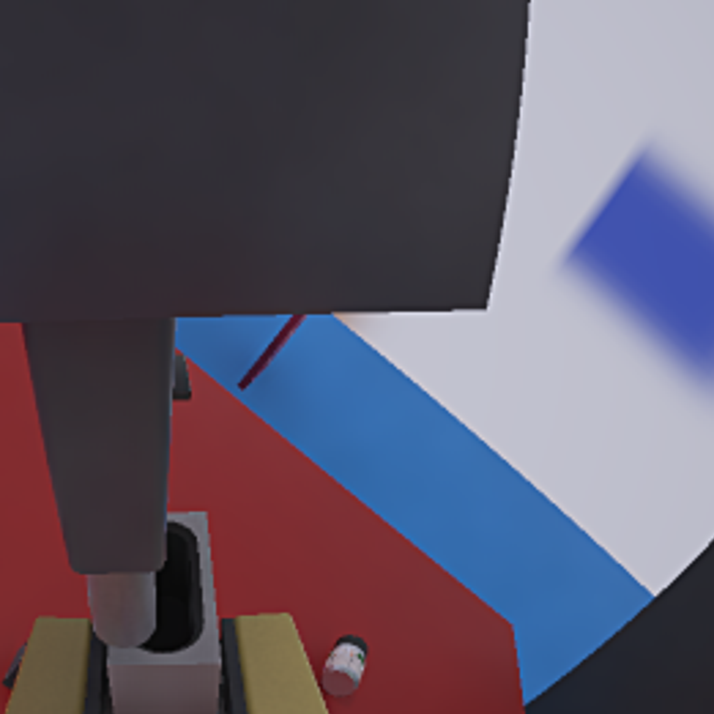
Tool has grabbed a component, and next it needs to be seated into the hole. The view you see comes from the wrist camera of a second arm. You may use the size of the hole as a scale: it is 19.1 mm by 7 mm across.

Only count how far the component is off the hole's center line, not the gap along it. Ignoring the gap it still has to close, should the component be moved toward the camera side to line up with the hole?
No
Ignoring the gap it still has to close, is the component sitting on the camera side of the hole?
Yes
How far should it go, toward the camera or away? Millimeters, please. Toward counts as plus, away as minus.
-1.3 mm
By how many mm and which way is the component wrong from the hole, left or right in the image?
4.4 mm left
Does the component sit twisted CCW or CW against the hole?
It sits twisted 2.4° CCW.
